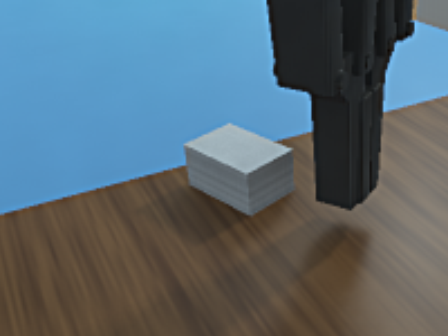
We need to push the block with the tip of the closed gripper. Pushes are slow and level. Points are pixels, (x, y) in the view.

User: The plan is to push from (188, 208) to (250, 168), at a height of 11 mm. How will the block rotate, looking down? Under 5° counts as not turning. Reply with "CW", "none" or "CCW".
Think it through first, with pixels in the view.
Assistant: In the view, it goes mostly right.
The center of mass is at (239, 167). Projected to the push's height, it's at (238, 158).
The push's line passes below the center of mass.
Pushing right, below the center of mass, turns it counterclockwise.
Answer: CCW
